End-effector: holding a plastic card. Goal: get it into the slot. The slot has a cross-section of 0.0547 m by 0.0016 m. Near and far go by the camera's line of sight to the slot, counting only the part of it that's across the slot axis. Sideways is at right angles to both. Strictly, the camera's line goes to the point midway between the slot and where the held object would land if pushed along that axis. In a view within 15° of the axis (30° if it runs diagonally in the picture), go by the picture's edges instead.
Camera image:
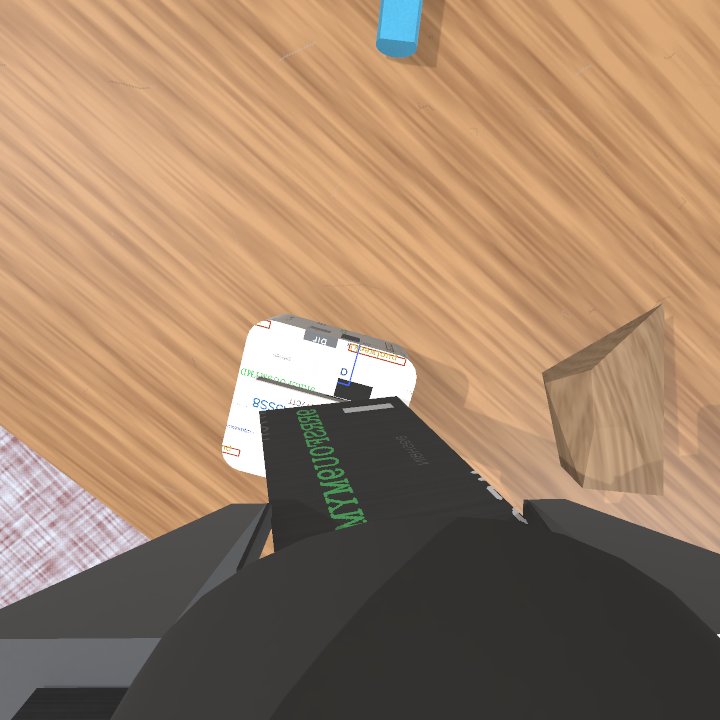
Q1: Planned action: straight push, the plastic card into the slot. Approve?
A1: Not yet. Tilt the plastic card's rear end 17° to the left, pivoting on its tip. Turn it 17° clockwise, as seen from its rear end. Shift the plastic card 4 mm to the left. Then slide it straight in.
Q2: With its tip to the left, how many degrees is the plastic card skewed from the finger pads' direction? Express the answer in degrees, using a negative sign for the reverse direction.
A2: 16
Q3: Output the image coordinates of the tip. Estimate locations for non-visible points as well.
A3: (330, 404)
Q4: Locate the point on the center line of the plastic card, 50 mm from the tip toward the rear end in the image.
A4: (365, 465)
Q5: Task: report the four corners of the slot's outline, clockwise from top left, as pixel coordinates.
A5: (258, 376), (386, 411), (385, 414), (257, 379)
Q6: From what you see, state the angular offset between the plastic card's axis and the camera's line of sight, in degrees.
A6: 23°
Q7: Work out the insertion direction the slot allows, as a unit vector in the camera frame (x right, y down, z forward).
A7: [0.02, -0.17, 0.98]
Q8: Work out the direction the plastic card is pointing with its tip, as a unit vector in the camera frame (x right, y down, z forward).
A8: [-0.26, -0.25, 0.93]
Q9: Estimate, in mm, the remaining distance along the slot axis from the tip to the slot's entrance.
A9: 8 mm
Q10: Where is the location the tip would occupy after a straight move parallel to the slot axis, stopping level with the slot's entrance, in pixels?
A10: (332, 398)
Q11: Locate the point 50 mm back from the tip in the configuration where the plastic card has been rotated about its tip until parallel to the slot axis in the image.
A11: (314, 454)
